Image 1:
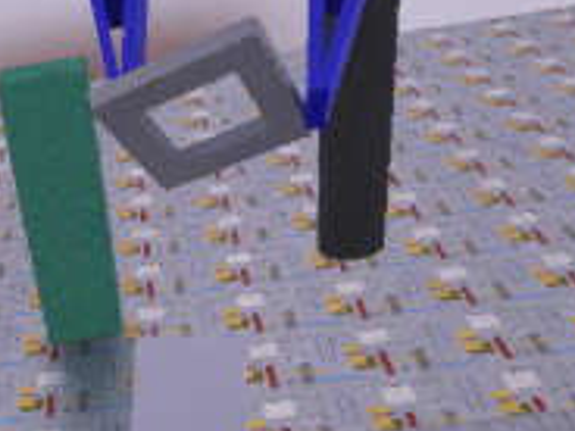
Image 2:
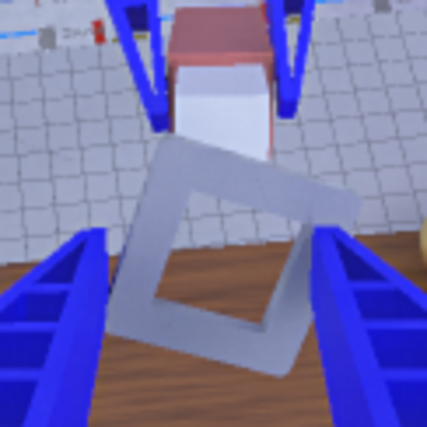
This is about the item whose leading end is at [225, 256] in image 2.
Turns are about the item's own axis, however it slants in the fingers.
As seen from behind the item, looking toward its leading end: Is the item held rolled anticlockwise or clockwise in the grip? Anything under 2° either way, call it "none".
clockwise
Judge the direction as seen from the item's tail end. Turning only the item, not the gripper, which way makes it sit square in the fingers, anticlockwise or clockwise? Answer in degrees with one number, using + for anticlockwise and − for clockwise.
+20
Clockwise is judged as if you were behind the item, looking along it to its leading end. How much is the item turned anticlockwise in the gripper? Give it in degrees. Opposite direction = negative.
-20
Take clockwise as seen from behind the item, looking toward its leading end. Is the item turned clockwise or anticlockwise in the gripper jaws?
clockwise
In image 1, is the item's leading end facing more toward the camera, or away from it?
toward
